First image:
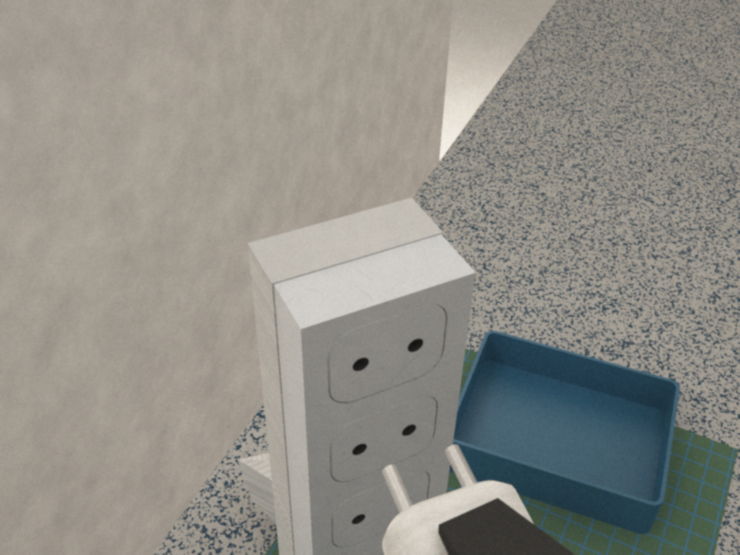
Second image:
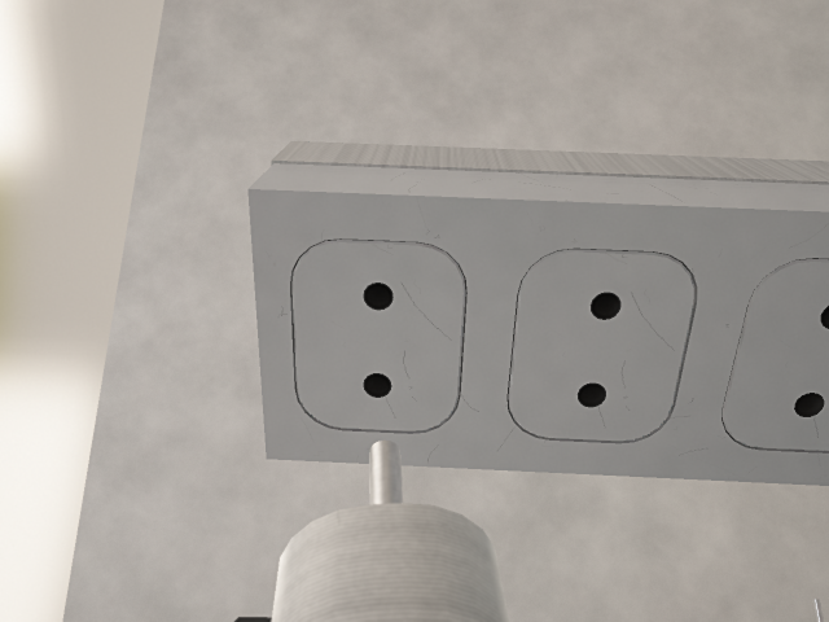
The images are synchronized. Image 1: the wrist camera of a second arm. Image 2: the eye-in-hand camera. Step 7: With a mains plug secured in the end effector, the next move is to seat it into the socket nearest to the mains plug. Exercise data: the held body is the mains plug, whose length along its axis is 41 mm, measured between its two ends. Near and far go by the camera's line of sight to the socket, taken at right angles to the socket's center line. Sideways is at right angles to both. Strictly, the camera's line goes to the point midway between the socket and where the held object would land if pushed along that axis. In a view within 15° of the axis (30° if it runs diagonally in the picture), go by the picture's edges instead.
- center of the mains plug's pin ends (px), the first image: [420, 457]
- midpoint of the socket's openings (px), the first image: [388, 354]
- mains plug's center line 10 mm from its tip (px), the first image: [434, 488]
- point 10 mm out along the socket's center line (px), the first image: [403, 376]
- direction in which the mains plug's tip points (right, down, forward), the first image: [-0.35, -0.69, 0.63]
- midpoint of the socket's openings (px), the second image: [377, 342]
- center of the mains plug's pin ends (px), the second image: [386, 498]
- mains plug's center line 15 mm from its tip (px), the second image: [388, 582]
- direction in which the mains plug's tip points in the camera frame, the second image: [-0.06, -0.49, 0.87]
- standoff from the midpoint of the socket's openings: 36 mm
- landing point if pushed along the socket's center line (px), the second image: [399, 380]
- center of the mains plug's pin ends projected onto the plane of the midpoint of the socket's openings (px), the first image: [364, 372]
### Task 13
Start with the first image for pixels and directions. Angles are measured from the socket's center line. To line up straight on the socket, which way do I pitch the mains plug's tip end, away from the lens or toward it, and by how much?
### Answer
Away from the lens, 3°
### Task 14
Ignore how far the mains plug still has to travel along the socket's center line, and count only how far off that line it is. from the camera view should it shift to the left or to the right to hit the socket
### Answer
to the right
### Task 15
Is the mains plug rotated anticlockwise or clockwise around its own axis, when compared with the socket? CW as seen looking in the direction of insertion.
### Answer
anticlockwise
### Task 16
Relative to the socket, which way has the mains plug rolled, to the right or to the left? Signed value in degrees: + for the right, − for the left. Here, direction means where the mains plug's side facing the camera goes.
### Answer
-2
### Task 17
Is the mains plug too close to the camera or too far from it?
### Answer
Too far
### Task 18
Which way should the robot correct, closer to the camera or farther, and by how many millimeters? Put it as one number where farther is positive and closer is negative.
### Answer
-1 mm
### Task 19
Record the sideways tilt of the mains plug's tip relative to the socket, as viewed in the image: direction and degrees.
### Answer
Right, 7°
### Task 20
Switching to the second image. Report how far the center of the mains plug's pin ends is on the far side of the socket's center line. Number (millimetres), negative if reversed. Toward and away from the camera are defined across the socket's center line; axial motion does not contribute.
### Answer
8
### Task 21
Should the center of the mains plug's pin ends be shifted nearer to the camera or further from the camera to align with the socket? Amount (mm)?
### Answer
8 mm nearer
